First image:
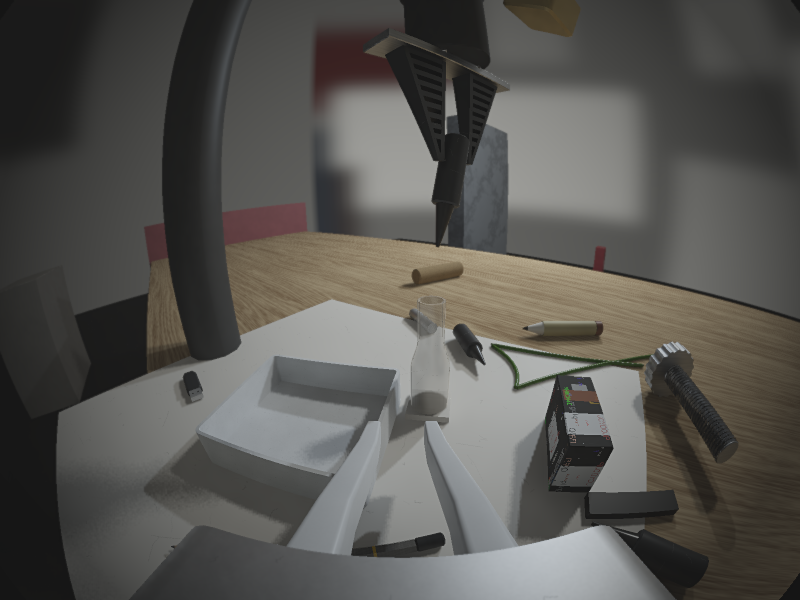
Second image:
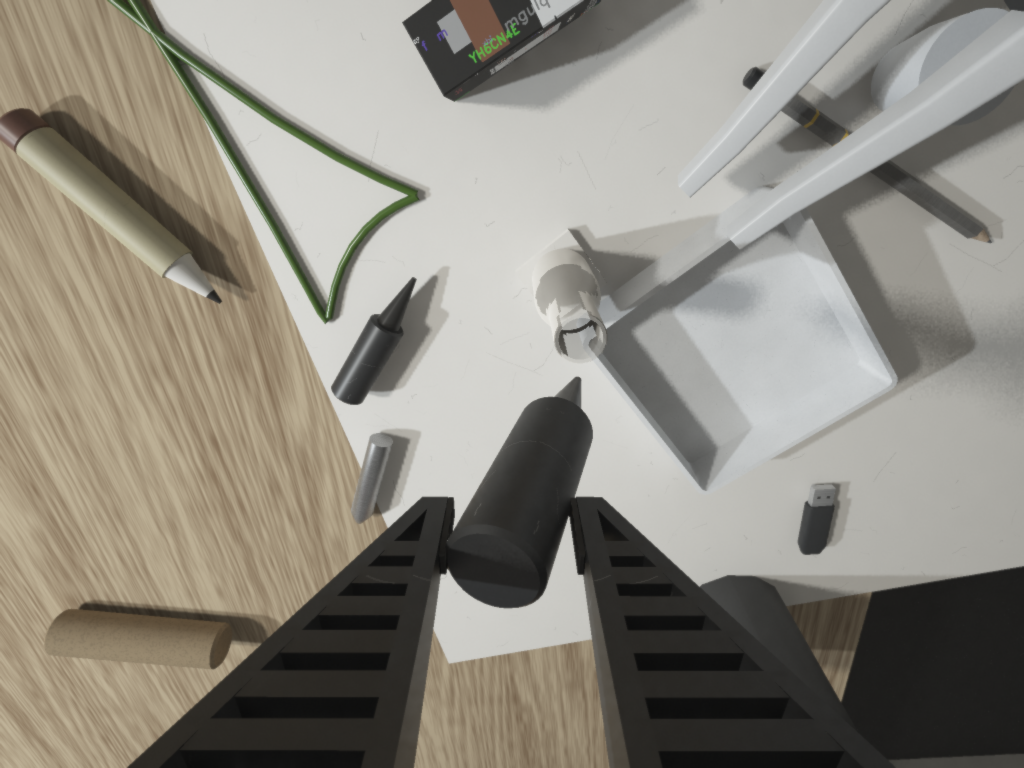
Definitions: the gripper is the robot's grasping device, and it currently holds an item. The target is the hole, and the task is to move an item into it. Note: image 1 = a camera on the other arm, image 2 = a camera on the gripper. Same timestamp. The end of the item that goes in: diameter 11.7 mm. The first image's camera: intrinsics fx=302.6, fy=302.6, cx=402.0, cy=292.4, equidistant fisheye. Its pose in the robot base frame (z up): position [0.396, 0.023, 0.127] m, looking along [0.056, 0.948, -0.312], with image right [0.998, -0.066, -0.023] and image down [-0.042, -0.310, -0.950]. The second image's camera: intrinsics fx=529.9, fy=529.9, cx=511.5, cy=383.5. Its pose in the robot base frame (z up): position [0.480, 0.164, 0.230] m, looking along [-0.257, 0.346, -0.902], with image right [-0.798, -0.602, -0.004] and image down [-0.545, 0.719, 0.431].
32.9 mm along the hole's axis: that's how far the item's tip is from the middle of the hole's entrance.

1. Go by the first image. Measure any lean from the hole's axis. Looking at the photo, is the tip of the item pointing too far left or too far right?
It's pointing too far left.

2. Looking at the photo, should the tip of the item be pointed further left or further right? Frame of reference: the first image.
It should be pointed further right.

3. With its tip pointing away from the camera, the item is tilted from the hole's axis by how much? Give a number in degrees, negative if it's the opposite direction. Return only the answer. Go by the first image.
-13

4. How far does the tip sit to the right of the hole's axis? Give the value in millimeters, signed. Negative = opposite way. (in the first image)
3.4

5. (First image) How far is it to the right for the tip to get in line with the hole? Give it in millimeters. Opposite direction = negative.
-3.4

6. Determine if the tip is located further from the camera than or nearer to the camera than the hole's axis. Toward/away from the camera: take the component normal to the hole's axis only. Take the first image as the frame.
Further

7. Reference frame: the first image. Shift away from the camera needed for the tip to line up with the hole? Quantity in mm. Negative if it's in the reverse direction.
-3.2

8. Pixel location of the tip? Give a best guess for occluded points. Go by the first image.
(437, 247)

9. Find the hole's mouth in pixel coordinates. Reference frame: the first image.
(431, 300)

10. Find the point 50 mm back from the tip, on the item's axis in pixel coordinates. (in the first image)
(451, 170)

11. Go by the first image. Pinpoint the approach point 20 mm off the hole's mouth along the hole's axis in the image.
(431, 269)

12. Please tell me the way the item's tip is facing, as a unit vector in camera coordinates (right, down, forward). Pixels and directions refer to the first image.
[-0.18, 0.98, 0.10]

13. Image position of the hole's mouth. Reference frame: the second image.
(580, 339)

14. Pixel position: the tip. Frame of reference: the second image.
(577, 380)

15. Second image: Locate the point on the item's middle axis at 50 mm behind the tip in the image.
(529, 487)

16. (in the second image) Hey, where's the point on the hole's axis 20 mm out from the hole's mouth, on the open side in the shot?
(588, 362)

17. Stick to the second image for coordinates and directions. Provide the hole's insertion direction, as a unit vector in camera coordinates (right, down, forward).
[0.00, -0.43, 0.90]

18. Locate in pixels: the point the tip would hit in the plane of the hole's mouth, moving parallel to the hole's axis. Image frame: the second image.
(566, 338)

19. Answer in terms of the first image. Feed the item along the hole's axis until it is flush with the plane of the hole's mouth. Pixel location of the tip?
(436, 298)

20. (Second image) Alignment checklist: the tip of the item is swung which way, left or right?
right

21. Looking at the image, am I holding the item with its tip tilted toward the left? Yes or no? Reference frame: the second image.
No
